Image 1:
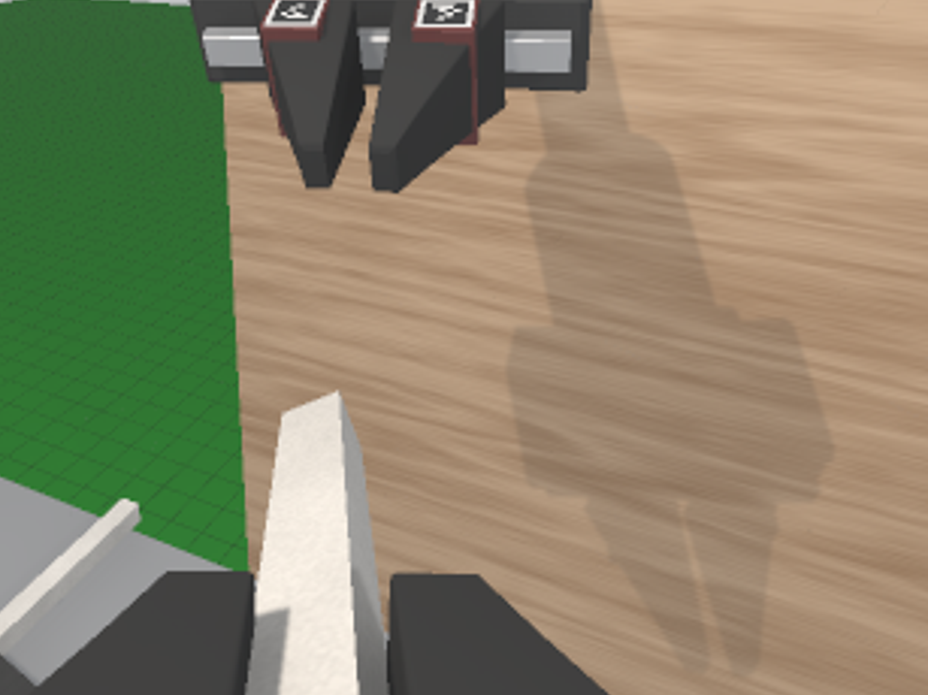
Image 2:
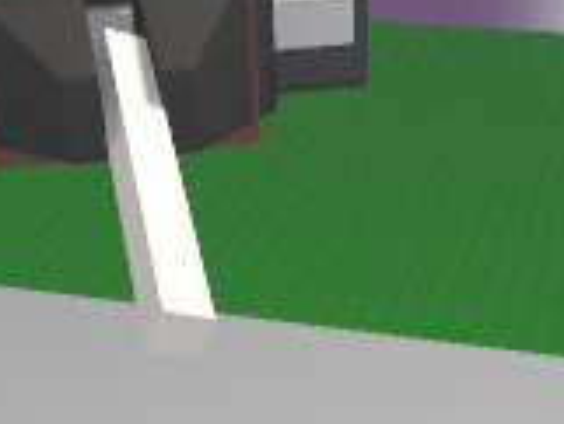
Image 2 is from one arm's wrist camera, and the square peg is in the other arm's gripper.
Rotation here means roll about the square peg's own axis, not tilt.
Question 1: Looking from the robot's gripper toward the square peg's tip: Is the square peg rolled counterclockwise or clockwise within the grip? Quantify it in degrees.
Counterclockwise, 22.3°

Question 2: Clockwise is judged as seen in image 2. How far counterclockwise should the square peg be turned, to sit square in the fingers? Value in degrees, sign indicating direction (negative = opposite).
22.3

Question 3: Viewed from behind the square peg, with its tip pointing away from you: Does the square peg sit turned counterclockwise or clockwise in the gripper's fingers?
Counterclockwise

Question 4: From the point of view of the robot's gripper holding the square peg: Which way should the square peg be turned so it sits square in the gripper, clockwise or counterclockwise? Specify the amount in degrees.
Clockwise, 22.3°
